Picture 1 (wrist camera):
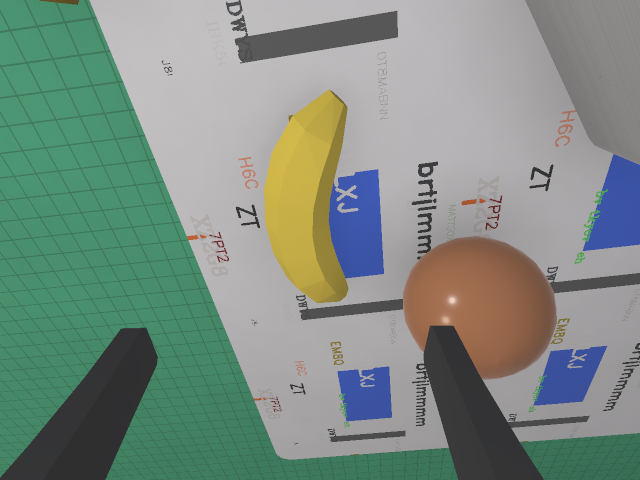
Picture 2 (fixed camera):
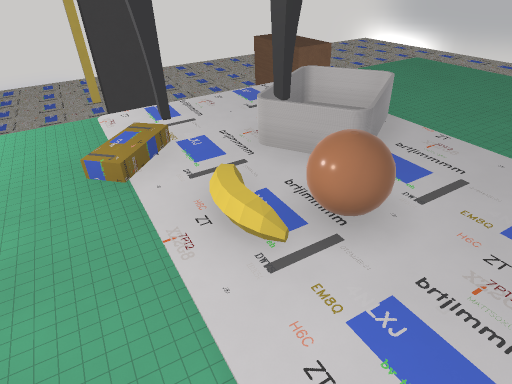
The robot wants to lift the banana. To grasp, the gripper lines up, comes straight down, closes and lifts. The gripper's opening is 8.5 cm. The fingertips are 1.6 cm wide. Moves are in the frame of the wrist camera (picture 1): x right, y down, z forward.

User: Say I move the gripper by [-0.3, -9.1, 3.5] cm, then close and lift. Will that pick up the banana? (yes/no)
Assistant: no
